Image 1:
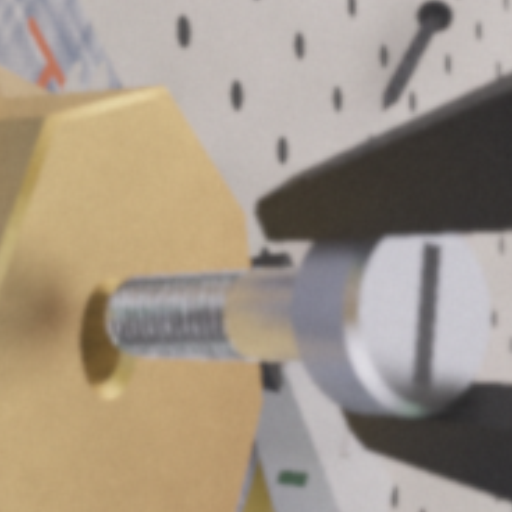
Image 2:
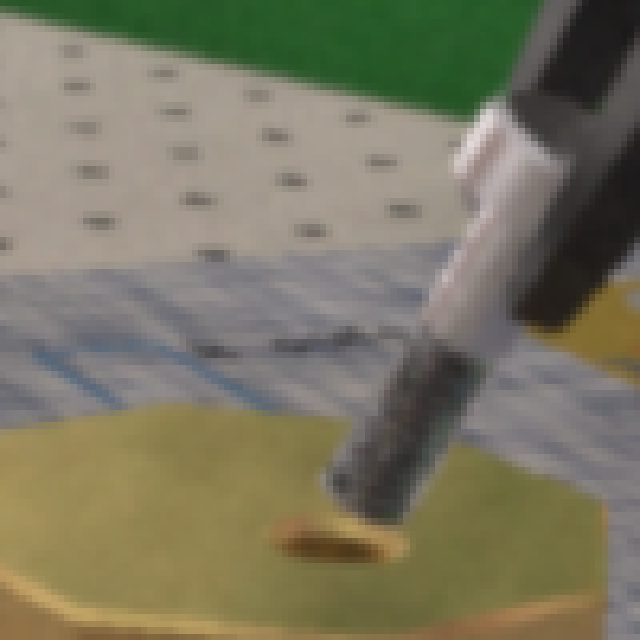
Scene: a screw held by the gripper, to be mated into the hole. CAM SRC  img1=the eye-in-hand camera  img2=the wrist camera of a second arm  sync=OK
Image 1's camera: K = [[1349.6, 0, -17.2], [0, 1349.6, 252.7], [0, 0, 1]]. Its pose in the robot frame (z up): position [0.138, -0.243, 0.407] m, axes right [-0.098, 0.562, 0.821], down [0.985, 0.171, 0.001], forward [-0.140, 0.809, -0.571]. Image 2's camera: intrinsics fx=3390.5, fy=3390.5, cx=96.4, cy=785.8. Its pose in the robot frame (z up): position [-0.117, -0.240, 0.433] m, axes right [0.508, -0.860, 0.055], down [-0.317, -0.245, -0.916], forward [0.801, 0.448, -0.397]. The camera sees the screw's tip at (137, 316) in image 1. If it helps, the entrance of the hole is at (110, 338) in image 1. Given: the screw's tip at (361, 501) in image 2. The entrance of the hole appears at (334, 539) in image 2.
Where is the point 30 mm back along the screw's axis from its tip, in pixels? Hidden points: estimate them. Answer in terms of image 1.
(369, 313)
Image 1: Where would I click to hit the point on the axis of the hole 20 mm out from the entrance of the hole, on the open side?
(302, 346)
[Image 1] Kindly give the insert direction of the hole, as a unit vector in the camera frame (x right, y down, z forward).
[-0.82, 0.00, 0.57]
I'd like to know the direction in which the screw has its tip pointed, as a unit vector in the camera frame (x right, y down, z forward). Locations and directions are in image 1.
[-0.50, 0.05, 0.87]
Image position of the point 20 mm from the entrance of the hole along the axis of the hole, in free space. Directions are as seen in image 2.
(354, 306)
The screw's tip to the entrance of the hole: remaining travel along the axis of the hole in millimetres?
4 mm
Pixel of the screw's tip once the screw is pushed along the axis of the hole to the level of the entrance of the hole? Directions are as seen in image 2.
(357, 553)
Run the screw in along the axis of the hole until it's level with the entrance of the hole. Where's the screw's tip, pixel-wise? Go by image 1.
(97, 315)
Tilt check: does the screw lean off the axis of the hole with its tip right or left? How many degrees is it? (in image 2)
left, 24 degrees
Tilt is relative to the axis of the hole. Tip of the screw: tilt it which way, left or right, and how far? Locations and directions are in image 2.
24° to the right
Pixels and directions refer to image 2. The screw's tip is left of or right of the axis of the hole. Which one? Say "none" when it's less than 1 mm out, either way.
right
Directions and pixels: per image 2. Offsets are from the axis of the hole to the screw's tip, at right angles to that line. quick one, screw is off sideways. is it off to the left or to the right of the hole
to the right
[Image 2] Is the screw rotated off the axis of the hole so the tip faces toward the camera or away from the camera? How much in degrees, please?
away, 10 degrees
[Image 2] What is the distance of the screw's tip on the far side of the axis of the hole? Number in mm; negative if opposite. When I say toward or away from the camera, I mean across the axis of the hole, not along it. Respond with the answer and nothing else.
-3
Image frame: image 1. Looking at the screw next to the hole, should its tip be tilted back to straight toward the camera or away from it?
Its tip should be tilted back toward the camera.
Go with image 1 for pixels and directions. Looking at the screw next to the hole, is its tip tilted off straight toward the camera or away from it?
Its tip is tilted off away from the camera.
